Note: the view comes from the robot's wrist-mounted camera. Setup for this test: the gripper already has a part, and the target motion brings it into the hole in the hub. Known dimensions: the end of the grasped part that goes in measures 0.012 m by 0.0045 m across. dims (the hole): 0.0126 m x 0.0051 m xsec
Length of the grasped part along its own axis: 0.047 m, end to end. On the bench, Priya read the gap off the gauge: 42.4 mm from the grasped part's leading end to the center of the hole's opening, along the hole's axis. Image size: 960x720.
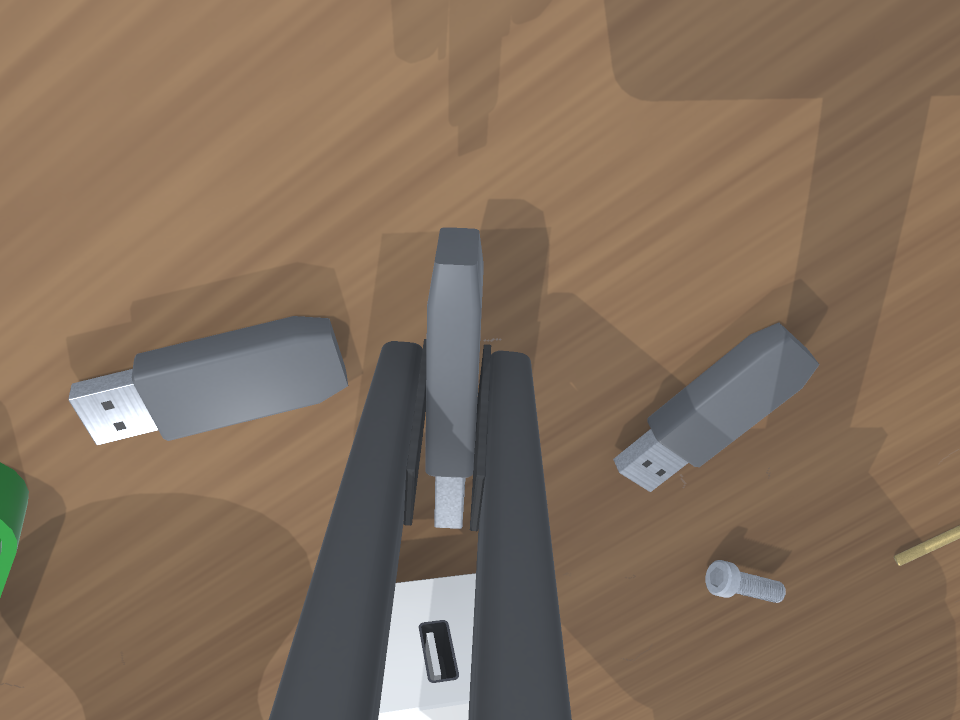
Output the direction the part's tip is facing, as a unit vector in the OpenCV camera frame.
[-0.04, 0.86, 0.51]
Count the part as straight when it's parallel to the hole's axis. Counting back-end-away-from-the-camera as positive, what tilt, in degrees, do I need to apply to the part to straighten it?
-8.1 degrees
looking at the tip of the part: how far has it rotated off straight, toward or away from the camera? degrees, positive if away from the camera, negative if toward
-8.1°
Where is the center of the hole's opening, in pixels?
[438, 650]
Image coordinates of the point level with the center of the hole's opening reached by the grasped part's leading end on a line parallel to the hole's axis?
[437, 650]
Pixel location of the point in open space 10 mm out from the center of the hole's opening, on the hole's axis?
[441, 620]
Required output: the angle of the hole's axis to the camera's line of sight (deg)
33.2°
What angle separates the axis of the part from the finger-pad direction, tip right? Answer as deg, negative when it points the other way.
3.0
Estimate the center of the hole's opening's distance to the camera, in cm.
18.7 cm
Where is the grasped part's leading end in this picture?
[450, 505]
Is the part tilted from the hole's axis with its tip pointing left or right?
Right
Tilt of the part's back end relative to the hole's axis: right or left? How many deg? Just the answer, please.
Left, 2.6°
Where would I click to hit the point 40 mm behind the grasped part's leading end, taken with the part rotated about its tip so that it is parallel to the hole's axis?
[467, 311]
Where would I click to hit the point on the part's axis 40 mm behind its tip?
[456, 290]
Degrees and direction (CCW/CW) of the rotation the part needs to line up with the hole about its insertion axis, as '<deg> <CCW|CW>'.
13.9 CCW
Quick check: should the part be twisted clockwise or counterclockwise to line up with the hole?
counterclockwise
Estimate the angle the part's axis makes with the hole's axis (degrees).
8.5°
